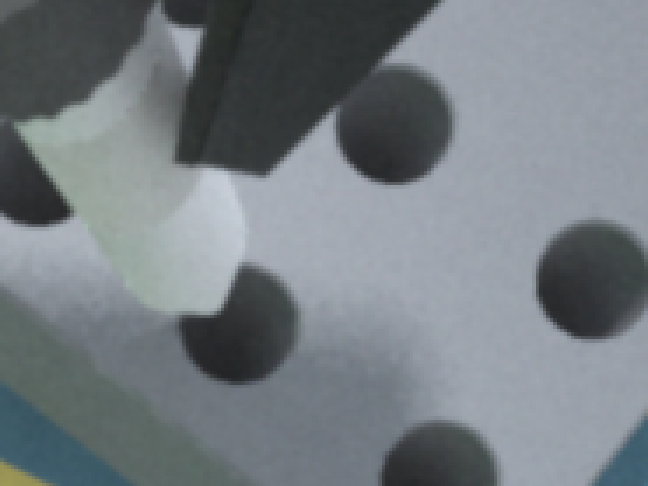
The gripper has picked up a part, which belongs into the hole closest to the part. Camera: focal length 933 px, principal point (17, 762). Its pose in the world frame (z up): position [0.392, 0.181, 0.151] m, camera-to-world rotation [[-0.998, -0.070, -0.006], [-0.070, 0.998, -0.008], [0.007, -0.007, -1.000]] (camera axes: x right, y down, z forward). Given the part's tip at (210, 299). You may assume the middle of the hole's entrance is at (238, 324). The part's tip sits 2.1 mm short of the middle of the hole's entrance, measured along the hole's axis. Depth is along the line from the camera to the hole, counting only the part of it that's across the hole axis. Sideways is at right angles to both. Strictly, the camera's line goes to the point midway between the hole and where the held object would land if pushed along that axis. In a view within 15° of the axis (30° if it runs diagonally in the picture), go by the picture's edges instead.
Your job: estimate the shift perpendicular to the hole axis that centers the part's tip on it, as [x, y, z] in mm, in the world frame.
[-4.3, 1.8, 0.0]
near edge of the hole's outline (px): (214, 377)
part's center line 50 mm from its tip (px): (59, 20)
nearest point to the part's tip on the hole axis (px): (242, 316)
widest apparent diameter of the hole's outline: 118 px
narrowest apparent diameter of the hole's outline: 116 px
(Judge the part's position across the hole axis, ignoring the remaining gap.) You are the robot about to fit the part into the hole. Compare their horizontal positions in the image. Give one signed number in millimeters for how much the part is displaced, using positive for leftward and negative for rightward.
+5 mm
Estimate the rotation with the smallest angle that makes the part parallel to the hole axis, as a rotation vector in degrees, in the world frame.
[2, -26, 0]
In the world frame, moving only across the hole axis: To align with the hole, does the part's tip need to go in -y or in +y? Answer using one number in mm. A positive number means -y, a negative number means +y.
-2
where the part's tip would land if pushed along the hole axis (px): (207, 308)
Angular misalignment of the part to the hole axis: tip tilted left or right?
right
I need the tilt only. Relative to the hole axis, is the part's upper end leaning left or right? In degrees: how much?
left, 24°
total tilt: 26°
